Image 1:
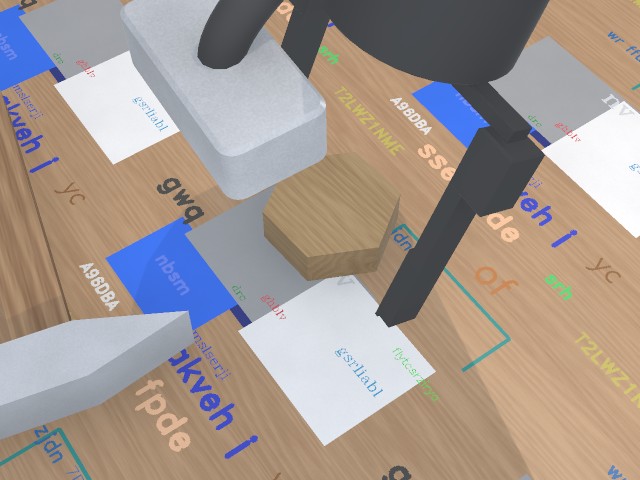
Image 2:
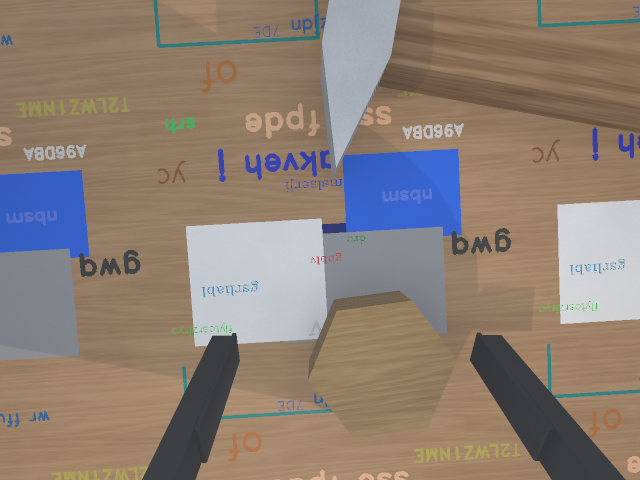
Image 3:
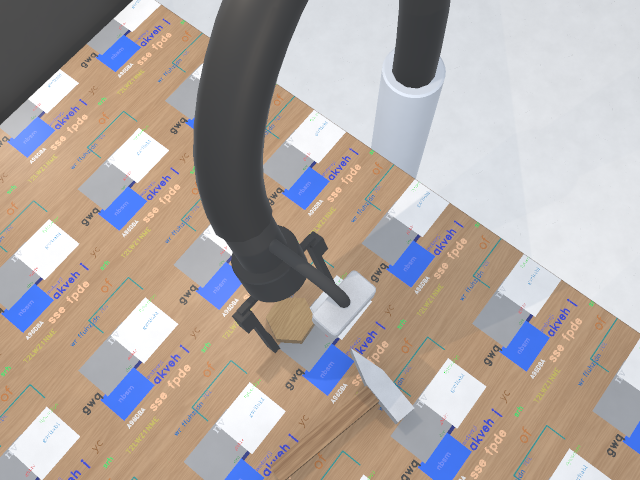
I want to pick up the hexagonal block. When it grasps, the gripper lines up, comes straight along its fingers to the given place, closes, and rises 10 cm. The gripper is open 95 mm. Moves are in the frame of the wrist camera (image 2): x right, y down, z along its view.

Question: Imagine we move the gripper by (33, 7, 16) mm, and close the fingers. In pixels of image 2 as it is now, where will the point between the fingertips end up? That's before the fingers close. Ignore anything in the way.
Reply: (423, 349)

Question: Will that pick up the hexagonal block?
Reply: No

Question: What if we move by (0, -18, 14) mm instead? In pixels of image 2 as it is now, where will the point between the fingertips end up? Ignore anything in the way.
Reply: (352, 296)

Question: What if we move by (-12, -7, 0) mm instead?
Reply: (325, 329)
